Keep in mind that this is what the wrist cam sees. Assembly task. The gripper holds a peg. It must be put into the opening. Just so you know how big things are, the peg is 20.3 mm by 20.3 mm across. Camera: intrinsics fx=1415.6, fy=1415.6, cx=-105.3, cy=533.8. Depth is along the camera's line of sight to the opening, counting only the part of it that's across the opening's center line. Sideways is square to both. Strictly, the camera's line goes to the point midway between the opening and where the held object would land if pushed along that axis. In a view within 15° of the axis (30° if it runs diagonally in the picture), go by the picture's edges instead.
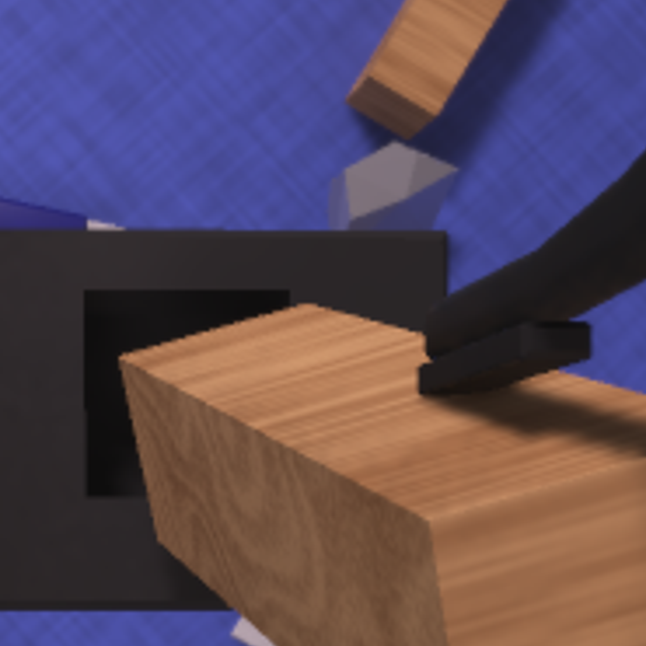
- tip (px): [231, 423]
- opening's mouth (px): [188, 393]
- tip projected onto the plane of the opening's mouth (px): [207, 433]
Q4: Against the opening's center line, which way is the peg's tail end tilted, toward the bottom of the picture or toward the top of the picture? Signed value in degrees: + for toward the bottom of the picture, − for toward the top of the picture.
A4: 18
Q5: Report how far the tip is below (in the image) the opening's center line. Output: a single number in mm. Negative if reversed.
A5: 4.9
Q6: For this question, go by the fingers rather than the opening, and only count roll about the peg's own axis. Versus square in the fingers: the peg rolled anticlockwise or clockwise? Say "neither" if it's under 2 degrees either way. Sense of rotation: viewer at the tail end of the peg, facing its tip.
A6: anticlockwise
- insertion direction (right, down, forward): [-0.04, 0.03, 1.00]
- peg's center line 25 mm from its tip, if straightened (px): [311, 391]
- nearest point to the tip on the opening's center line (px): [210, 381]
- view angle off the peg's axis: 23 degrees
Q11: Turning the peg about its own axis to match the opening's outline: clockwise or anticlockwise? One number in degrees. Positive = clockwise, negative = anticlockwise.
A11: 16
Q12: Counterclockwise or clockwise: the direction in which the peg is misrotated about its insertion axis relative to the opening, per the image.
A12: counterclockwise
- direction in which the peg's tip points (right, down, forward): [-0.12, -0.26, 0.96]
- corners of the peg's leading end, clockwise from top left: [118, 356], [307, 303], [338, 488], [157, 540]
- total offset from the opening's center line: 4.9 mm
